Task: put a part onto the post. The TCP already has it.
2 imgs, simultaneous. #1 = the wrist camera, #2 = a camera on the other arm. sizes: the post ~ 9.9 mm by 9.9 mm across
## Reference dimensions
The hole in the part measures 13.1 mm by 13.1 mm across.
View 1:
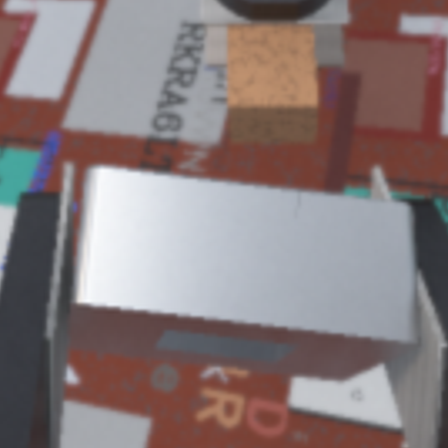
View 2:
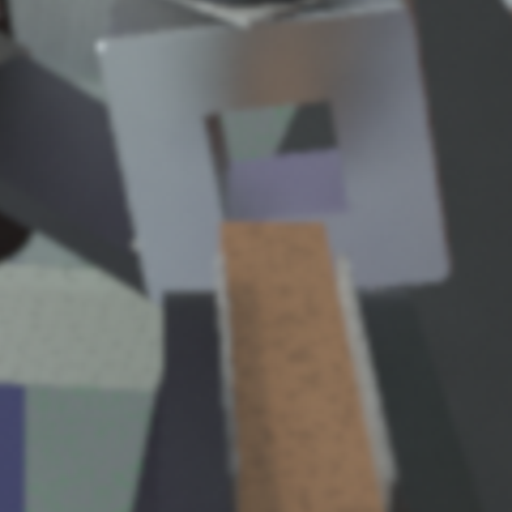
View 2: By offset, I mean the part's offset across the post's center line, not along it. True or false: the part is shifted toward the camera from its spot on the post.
True
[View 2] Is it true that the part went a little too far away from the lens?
No
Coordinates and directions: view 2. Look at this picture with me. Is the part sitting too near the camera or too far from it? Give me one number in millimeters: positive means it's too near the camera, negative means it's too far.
+5 mm
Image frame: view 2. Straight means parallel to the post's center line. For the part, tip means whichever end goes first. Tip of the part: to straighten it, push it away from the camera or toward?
Toward
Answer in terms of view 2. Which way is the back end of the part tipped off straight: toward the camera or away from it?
The back end is tipped toward the camera.
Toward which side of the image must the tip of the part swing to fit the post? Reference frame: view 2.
Right
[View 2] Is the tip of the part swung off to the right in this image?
No.
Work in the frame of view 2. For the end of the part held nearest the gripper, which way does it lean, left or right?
right
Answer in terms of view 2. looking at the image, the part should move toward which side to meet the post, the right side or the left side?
the left side
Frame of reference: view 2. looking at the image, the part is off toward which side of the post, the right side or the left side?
the right side
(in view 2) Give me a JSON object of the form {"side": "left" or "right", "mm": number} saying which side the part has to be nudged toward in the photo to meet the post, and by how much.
{"side": "left", "mm": 2}
